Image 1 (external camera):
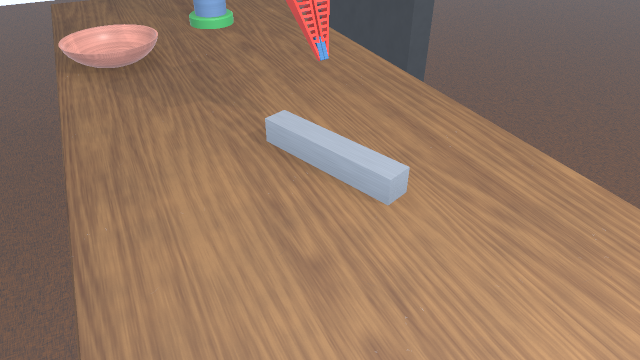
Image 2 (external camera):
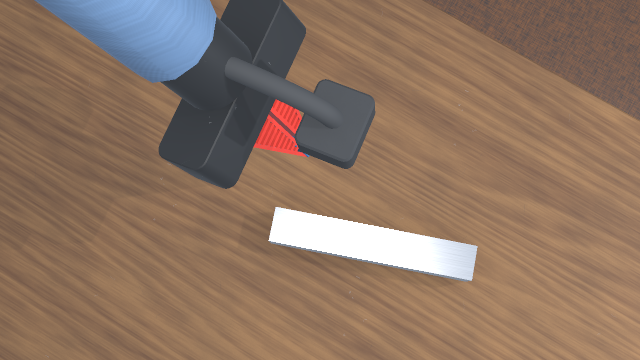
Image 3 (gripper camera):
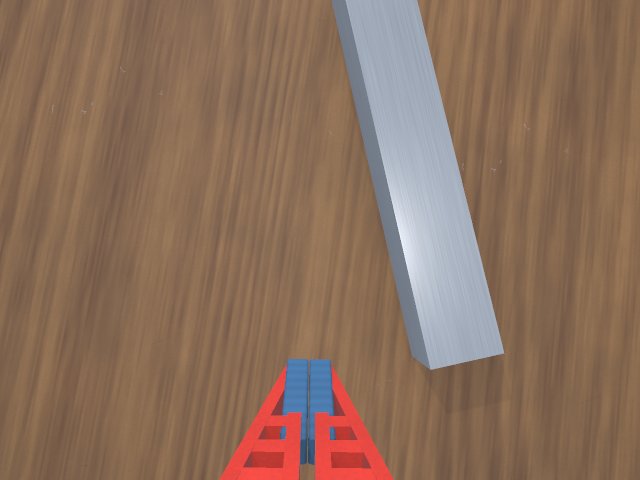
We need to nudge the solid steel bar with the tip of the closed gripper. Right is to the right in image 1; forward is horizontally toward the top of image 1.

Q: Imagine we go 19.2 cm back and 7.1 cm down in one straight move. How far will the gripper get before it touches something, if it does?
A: All the way
